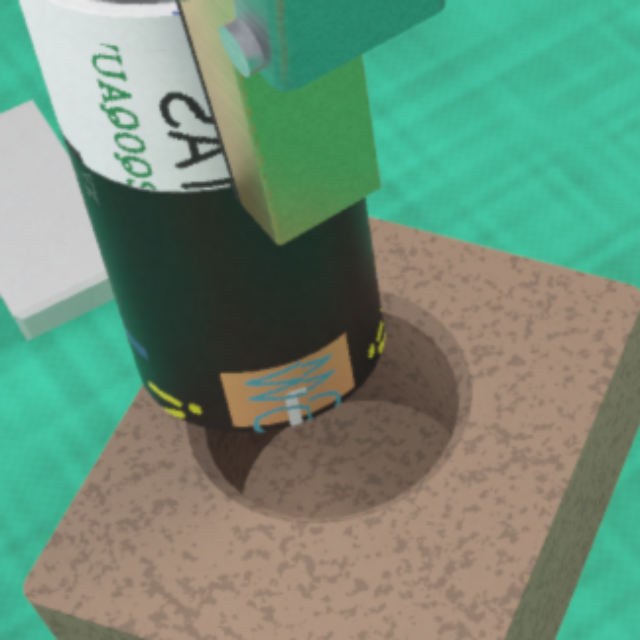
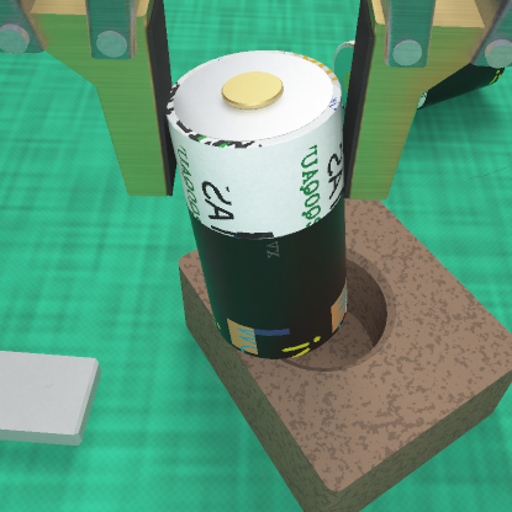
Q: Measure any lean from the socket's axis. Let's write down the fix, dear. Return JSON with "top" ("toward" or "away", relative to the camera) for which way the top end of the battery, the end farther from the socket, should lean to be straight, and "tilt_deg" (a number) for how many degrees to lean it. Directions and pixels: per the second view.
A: {"top": "toward", "tilt_deg": 6}
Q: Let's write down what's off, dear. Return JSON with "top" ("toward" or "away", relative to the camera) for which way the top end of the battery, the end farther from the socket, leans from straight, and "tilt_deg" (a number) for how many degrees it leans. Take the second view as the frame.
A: {"top": "away", "tilt_deg": 6}
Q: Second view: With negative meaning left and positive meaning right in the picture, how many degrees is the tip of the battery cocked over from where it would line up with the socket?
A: 7°
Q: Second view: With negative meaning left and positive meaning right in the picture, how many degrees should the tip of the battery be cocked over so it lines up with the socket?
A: -7°
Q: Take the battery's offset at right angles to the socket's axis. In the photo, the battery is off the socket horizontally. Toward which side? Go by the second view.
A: The left side
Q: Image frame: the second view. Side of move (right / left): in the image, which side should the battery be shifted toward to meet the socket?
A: Right
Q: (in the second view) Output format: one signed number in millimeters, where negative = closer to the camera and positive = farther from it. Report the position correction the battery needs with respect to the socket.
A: 4
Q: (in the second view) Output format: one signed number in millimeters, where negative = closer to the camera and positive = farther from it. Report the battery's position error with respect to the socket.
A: -4
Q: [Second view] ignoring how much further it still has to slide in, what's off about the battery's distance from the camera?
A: it's too close
